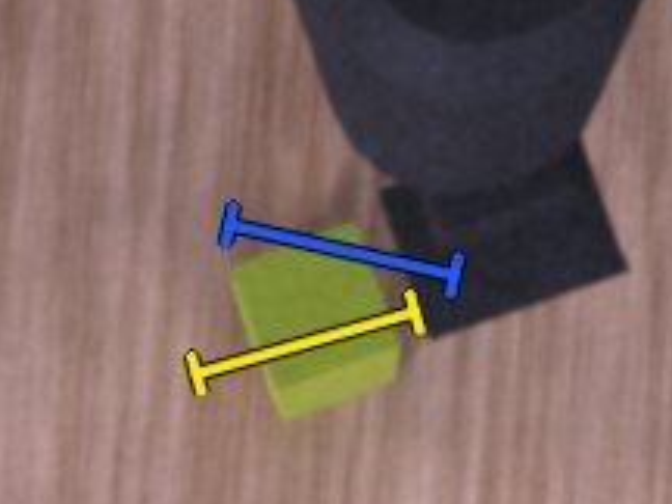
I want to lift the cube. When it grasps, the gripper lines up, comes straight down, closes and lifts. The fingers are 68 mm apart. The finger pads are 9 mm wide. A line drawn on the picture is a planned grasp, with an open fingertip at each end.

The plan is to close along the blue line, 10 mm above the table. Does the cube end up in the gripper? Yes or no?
No
